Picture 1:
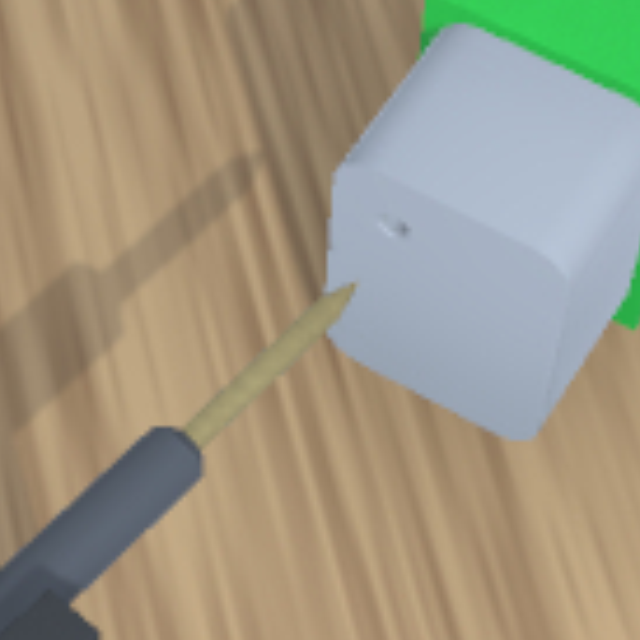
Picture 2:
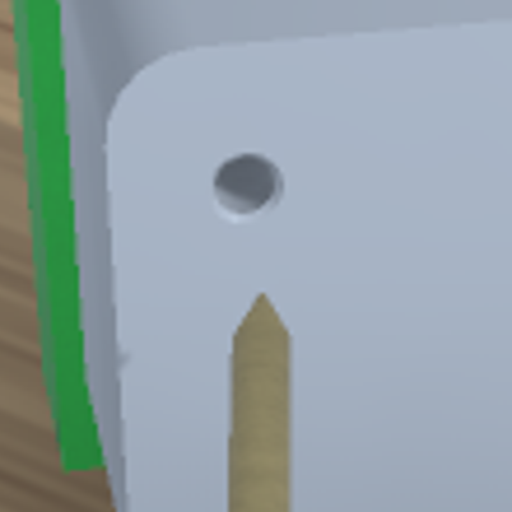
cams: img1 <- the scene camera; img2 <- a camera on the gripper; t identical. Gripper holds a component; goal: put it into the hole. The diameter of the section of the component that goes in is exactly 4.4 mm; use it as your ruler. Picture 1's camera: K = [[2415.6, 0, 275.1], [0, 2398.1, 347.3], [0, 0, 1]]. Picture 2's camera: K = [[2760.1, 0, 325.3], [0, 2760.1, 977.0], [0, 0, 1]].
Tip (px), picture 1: (356, 282)
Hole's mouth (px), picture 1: (392, 226)
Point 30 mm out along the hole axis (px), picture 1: (288, 370)
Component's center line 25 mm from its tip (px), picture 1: (244, 388)
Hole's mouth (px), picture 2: (245, 189)
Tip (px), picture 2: (262, 296)
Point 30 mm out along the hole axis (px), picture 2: (317, 405)
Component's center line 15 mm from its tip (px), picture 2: (260, 409)
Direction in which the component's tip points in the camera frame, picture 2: [-0.01, -0.70, 0.71]
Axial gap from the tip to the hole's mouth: 9.5 mm
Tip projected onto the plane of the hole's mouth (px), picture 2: (241, 232)
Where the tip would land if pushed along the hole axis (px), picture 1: (388, 238)
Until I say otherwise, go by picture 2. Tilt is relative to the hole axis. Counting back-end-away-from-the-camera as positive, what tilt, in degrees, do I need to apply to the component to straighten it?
3 degrees
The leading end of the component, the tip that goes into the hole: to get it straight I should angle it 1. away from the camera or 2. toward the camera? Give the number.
2
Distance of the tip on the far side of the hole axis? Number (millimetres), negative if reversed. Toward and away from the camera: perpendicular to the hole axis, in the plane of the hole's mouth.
+3.4
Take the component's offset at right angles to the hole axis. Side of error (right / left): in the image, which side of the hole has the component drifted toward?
Left
